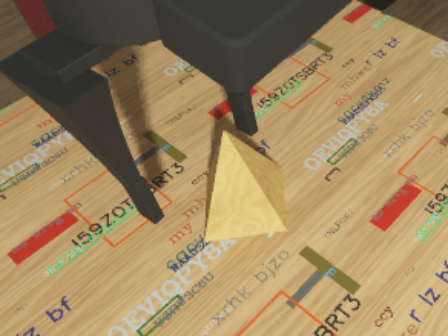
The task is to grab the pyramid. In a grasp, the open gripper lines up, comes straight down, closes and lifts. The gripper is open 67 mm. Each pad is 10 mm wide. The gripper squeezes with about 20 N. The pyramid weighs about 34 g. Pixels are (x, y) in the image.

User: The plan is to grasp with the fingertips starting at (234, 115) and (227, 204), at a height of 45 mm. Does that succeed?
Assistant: Yes.
